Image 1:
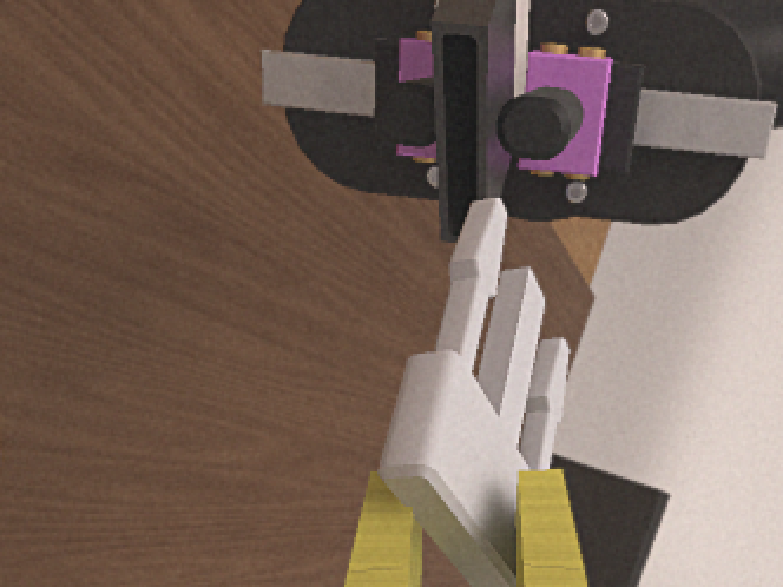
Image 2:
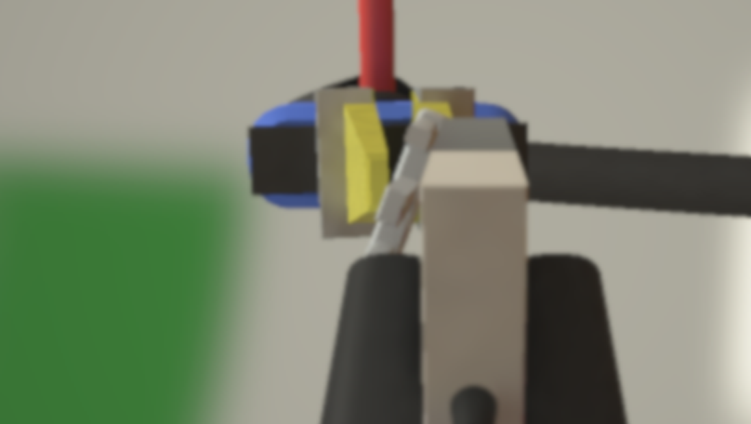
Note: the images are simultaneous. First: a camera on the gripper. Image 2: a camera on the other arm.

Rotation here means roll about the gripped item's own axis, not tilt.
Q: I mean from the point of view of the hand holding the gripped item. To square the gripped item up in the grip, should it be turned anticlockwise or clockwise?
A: clockwise
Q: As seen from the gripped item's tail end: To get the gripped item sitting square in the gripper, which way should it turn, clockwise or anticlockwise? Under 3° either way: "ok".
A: clockwise
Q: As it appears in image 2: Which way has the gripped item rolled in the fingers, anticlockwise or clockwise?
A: clockwise
